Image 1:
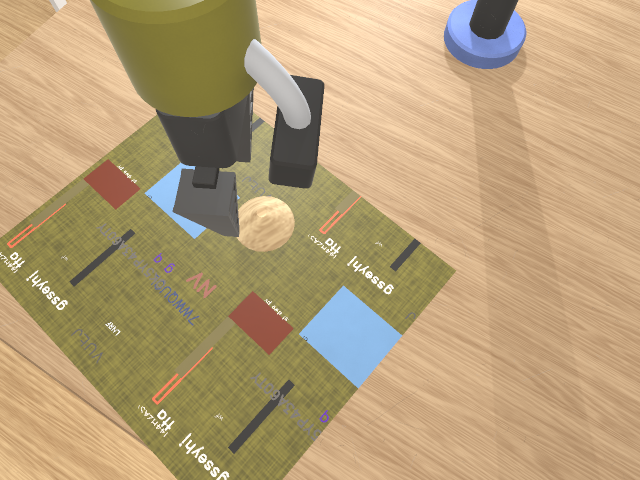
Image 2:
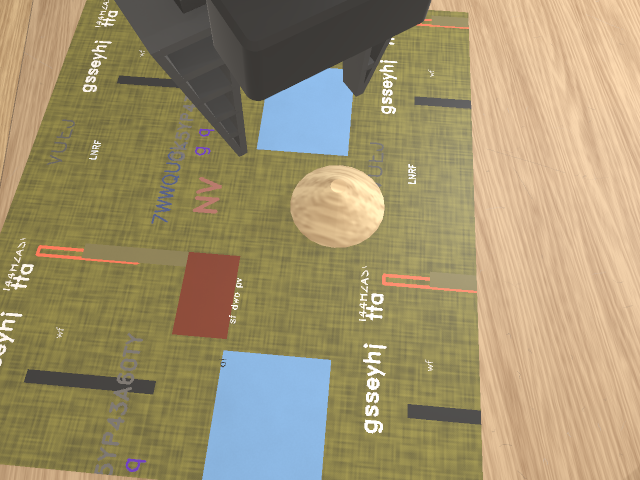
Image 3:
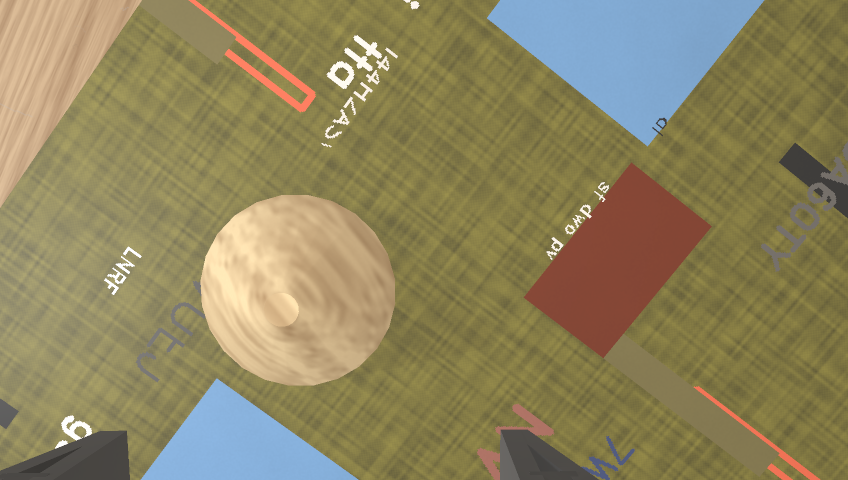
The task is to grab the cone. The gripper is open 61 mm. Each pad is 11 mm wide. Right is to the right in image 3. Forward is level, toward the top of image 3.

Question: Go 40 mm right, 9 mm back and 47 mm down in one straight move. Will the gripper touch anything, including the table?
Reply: No.
